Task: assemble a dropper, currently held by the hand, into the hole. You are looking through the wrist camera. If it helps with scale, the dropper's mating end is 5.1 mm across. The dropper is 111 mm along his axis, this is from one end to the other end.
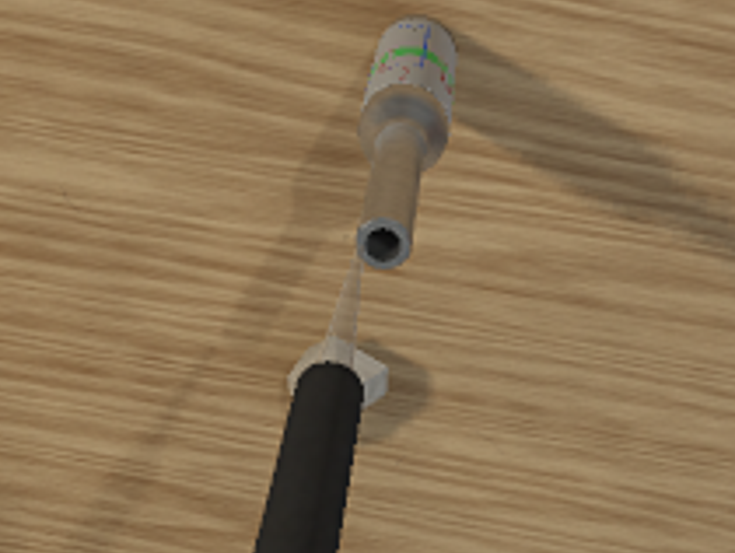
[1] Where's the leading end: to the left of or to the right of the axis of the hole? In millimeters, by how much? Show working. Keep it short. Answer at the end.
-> Leading end at (360, 247), hole at (383, 245)
Gap along the axis ≈ 7.5 mm
Pushed straight in, it lands at (364, 226)
Its miss has a component of 21.7 px left
Scale that way ≈ 6.57 px/mm
Offset = 21.7 / 6.57 = 3.3 mm
Answer: Left, 3.3 mm

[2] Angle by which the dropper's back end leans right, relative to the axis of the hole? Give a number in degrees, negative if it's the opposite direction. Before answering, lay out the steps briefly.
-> Leading end at (360, 247)
50 mm back along its center line: (322, 427)
If it were straight, that would be at (322, 427)
The difference has a component of 0.0 px right
At about 8.57 px/mm, that's 0.0 / 8.57 = 0.0 mm
Its back end leans asin(0.0 / 50) = 0° that way
Answer: 0

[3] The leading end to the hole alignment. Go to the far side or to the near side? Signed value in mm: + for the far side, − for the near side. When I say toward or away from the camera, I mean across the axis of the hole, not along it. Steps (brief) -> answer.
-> Leading end at (360, 247), hole at (383, 245)
Gap along the axis ≈ 7.5 mm
Pushed straight in, it lands at (364, 226)
Its miss has a component of 14.8 px to the near side
Scale that way ≈ 6.0 px/mm
Offset = 14.8 / 6.0 = 2.5 mm
Answer: 2.5

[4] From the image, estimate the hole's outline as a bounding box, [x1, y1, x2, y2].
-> [364, 228, 401, 261]

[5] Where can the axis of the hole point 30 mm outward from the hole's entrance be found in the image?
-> (366, 338)
